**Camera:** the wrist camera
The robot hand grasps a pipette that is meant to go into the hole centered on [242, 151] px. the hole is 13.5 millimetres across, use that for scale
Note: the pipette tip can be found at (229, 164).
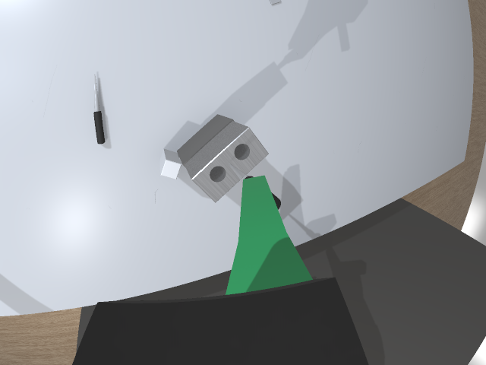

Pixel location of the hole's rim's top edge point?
(242, 143)
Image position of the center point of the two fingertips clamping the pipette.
(256, 190)
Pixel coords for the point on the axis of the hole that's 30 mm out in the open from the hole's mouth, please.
(257, 162)
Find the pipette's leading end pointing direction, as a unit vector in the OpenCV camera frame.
[-0.37, -0.35, 0.86]
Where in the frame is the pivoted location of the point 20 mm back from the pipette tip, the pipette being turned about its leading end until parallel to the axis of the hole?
(238, 172)
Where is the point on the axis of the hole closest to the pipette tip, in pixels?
(243, 152)
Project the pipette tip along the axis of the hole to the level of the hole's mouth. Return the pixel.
(228, 163)
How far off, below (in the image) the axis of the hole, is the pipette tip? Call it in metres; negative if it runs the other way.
0.008
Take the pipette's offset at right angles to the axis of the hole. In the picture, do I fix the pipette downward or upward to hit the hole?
Fix it upward in the picture.
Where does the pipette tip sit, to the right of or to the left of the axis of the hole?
Left
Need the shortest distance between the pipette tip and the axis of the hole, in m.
0.014 m
